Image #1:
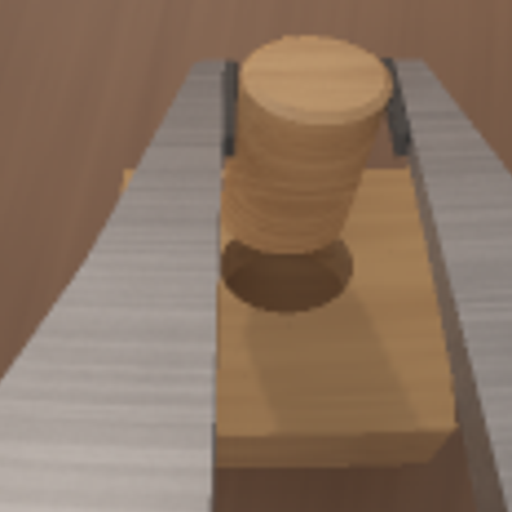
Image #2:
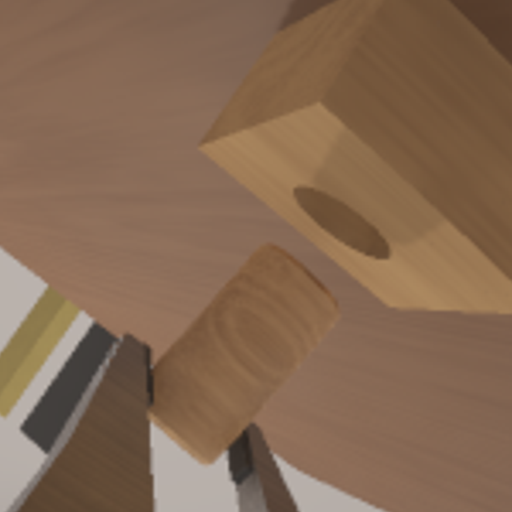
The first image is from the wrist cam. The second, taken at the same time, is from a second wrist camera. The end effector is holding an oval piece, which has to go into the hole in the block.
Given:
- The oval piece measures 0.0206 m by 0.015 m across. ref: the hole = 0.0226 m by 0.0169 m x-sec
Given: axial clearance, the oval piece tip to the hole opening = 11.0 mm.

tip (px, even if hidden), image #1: (281, 216)
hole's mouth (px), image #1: (286, 265)
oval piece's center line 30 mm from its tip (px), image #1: (310, 108)
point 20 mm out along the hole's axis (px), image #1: (291, 219)
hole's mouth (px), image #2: (342, 223)
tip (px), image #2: (304, 276)
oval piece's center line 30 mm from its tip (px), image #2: (196, 400)
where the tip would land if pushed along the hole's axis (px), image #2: (334, 228)
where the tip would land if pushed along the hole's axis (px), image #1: (279, 242)
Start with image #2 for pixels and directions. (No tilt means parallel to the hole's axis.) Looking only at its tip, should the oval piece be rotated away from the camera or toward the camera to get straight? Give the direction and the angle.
Away from the camera, 4°
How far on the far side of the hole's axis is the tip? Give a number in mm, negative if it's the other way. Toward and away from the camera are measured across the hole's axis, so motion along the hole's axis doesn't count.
4.4
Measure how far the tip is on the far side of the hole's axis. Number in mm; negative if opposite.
4.4
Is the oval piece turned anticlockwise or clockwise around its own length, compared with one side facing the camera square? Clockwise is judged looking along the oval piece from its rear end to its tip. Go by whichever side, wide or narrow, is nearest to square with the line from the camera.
clockwise
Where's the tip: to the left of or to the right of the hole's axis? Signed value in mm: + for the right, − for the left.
-0.8
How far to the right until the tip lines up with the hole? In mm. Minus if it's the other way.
0.8
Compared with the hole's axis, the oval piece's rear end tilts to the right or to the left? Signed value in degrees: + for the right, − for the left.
-8
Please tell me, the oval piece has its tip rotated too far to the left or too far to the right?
Too far to the right.
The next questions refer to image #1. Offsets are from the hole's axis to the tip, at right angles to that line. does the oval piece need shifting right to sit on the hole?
yes
